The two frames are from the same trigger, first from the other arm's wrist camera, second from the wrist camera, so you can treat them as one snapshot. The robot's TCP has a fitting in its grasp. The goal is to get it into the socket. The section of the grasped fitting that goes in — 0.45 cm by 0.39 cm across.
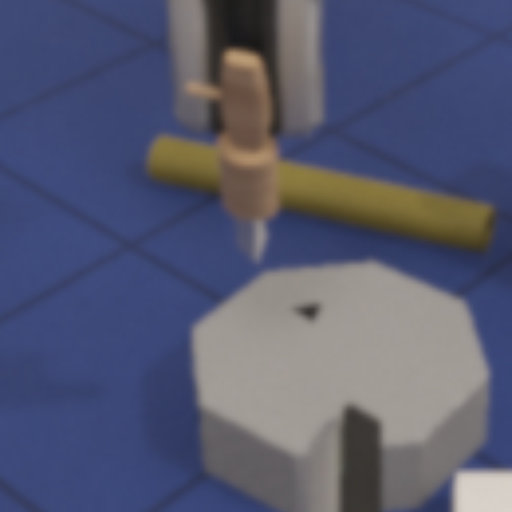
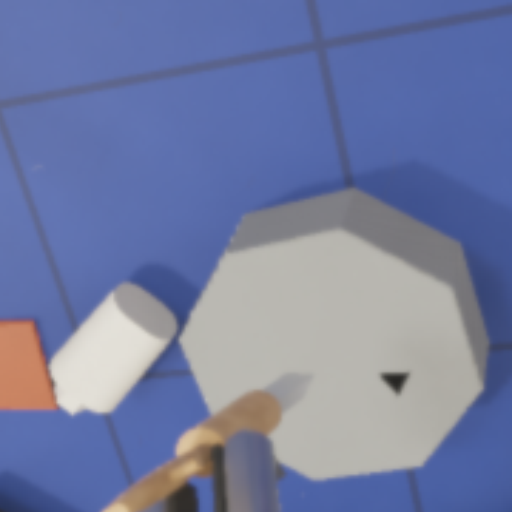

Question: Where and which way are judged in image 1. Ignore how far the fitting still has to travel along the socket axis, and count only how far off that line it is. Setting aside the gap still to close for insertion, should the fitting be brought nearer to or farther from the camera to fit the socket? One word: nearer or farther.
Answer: farther
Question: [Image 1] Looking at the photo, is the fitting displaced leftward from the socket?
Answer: Yes
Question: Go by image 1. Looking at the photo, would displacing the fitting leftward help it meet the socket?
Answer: No
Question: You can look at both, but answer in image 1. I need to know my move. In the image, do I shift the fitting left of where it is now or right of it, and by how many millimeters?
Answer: Right of it, 8.8 mm
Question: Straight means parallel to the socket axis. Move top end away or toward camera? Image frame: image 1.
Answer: away
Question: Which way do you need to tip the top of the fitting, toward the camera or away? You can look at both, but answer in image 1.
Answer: away
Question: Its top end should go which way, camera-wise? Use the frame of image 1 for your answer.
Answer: Away from the camera.
